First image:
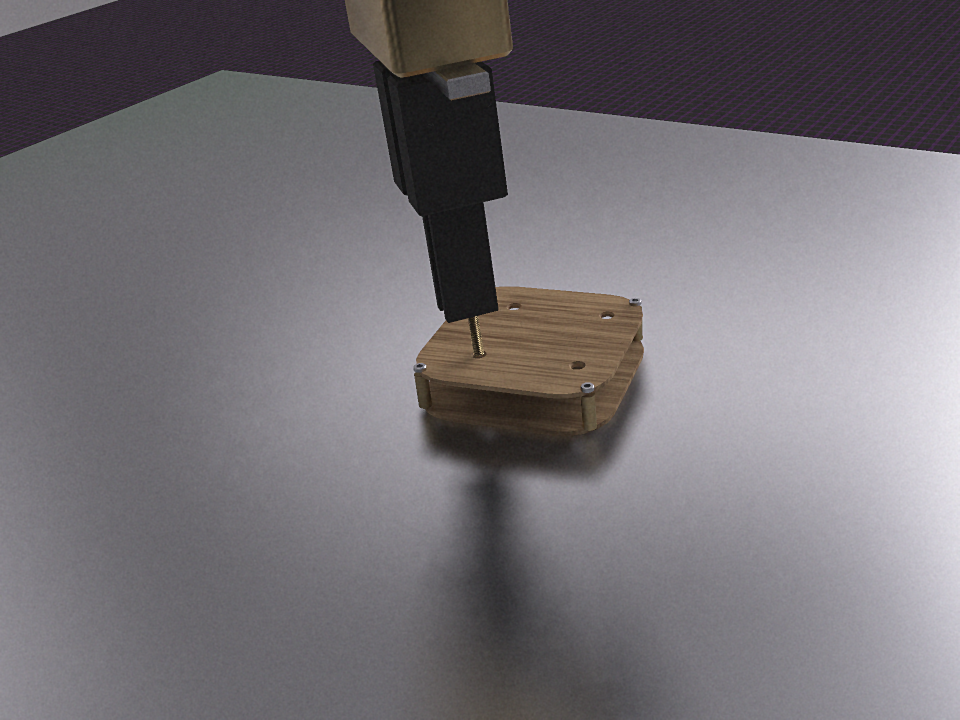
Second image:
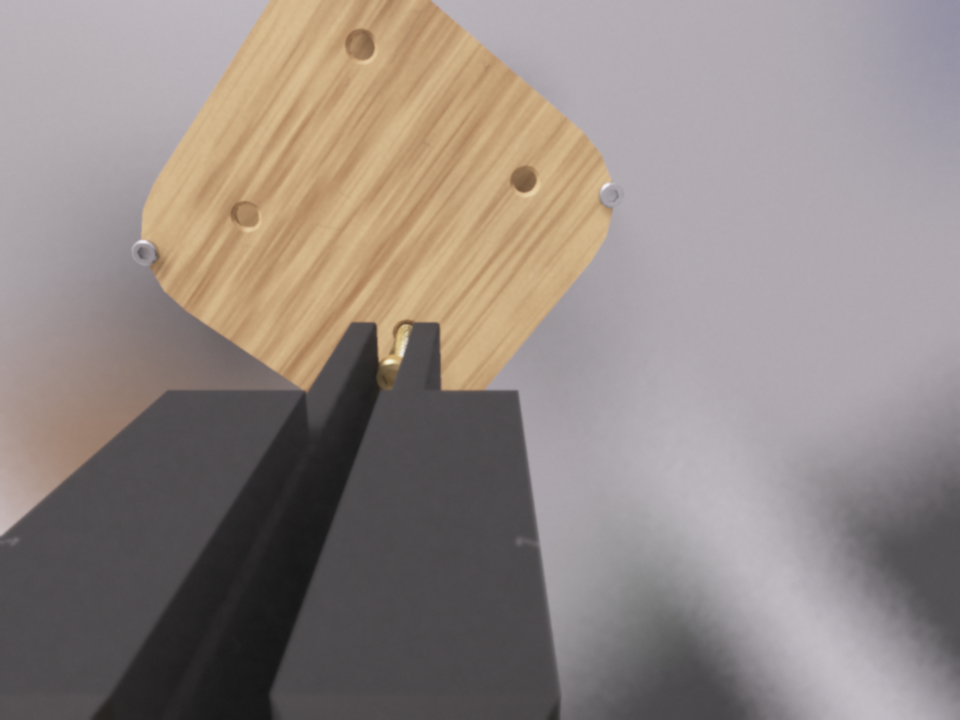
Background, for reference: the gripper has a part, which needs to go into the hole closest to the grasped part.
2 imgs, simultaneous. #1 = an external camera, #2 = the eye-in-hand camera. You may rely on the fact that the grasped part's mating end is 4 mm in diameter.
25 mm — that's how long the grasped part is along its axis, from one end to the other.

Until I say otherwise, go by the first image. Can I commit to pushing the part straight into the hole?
Yes. It's lined up and straight, so slide it straight in.
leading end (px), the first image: [478, 353]
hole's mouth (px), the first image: [478, 354]
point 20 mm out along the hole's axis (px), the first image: [473, 306]
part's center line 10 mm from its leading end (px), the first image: [475, 329]
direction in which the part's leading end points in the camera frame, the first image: [0.13, 0.87, 0.47]
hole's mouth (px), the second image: [407, 333]
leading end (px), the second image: [407, 333]
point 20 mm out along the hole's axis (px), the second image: [400, 364]
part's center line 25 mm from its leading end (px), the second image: [392, 377]
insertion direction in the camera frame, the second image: [-0.04, -0.31, 0.95]
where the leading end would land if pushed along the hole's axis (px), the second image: [407, 333]
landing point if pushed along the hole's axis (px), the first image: [478, 354]
